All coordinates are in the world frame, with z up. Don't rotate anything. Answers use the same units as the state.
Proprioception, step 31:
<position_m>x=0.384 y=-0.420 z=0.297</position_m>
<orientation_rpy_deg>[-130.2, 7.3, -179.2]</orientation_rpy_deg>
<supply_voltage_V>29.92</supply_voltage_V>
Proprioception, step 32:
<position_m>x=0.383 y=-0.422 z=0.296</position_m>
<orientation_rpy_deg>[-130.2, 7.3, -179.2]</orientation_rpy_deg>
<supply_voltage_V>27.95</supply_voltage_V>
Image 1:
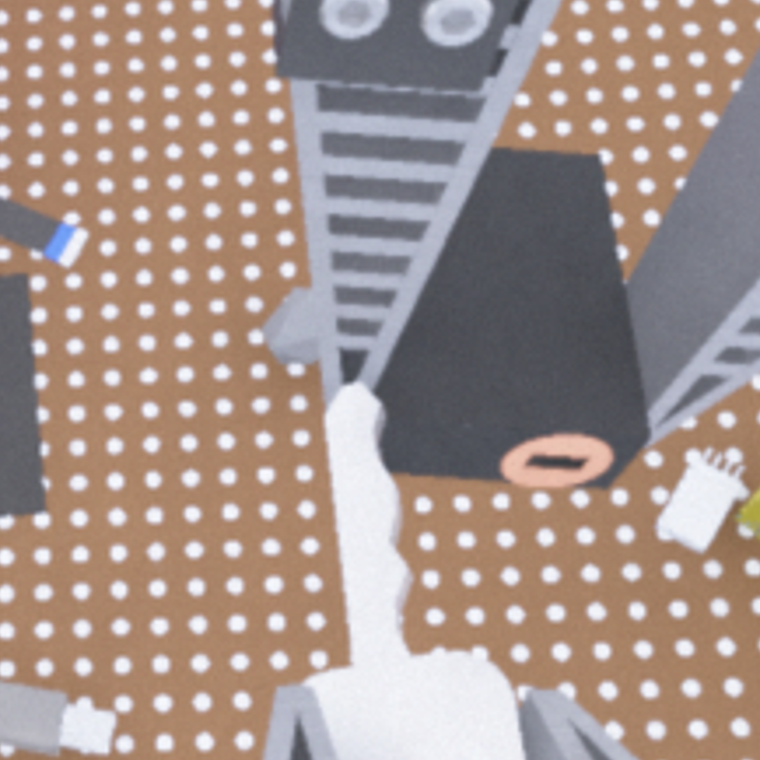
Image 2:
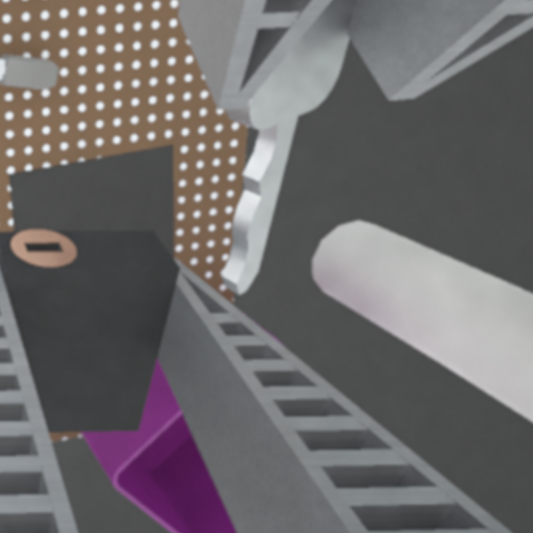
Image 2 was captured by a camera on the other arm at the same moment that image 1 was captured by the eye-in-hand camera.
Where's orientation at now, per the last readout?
[-130.2, 7.3, -179.2]

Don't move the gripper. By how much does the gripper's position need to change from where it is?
x=0.000 y=0.000 z=0.000
